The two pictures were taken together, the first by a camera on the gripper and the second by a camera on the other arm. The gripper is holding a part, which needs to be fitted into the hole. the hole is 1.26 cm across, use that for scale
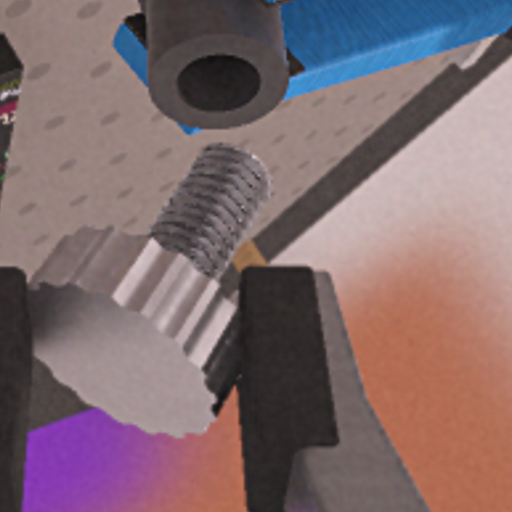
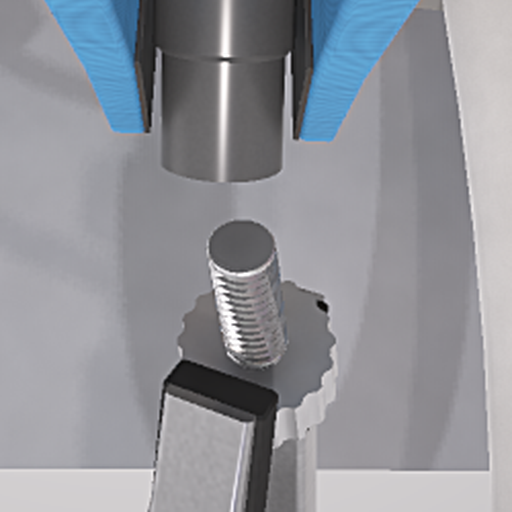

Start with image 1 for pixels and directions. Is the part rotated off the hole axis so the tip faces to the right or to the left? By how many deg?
Right, 29 degrees
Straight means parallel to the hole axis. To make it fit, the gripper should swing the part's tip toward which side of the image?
Left
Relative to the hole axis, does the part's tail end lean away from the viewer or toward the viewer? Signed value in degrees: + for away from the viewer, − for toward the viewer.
-6
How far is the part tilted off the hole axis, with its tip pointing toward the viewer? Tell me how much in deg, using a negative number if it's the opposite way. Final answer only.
-6
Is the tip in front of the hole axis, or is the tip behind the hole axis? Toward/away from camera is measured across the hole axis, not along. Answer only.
Behind
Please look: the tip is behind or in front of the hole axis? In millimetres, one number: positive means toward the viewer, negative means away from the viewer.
-4.9
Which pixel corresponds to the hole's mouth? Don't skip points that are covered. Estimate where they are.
x=218, y=84
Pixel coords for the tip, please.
x=236, y=172
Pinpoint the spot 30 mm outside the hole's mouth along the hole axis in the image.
x=230, y=252
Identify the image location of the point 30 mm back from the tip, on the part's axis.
x=135, y=328
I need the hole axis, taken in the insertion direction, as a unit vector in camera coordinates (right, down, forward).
[-0.01, -0.76, 0.65]
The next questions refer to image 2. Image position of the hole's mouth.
x=220, y=162
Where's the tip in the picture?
x=240, y=245
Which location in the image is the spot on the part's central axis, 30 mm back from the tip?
x=257, y=353
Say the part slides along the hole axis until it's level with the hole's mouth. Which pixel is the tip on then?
x=242, y=170
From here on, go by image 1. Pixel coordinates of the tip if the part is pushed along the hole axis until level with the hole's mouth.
x=231, y=105
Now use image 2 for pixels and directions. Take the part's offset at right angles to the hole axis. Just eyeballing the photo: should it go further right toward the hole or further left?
It should go further left.
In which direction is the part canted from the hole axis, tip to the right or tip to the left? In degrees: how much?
Left, 7 degrees
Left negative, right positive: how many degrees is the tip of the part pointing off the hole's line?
-7°
